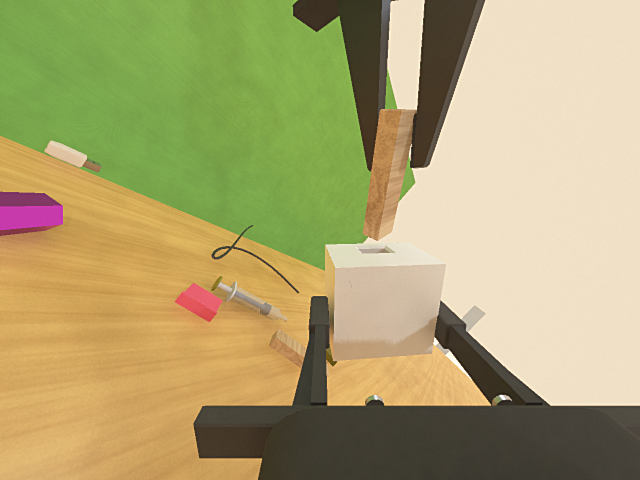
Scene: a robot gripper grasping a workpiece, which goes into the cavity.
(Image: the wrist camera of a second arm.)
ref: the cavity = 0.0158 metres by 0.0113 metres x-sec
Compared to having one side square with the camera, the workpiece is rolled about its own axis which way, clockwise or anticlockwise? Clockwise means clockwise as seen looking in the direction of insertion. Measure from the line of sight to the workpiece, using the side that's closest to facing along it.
clockwise
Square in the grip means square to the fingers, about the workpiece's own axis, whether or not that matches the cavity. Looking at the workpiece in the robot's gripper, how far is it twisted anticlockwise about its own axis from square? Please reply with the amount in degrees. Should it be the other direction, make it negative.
-3
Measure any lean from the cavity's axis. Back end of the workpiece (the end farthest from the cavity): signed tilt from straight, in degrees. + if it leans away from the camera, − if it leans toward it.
-16°
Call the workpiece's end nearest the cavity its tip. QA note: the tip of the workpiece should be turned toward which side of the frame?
Right
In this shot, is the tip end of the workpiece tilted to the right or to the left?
It's tilted to the left.
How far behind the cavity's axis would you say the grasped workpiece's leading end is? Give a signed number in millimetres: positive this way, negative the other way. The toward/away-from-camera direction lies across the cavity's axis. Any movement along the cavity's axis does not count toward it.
2.4
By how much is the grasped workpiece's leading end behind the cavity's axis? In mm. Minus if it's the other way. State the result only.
2.4
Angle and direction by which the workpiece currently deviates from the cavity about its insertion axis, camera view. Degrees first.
38° counterclockwise
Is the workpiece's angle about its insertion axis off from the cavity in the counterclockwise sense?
Yes.
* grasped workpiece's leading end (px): [377, 233]
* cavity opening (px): [374, 249]
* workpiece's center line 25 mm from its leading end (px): [385, 190]
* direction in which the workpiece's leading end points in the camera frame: [-0.02, 0.85, 0.52]
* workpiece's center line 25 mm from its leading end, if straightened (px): [380, 188]
